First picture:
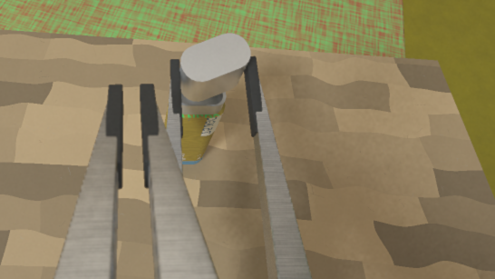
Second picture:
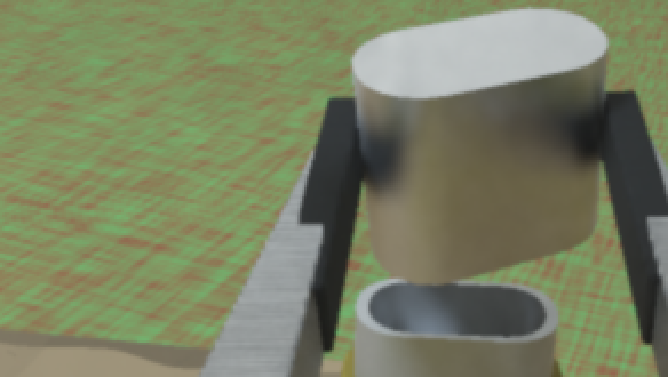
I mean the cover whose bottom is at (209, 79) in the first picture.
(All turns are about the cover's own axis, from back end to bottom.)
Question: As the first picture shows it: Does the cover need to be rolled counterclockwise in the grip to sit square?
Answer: no
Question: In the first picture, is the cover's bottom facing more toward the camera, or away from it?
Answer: away
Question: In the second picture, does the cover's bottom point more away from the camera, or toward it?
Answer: away
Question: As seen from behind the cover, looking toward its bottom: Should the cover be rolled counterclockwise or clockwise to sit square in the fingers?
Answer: clockwise
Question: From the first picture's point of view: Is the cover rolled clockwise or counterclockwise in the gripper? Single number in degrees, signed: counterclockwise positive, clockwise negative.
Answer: 20.6
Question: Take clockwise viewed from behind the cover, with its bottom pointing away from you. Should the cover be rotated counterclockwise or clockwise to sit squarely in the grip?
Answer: clockwise
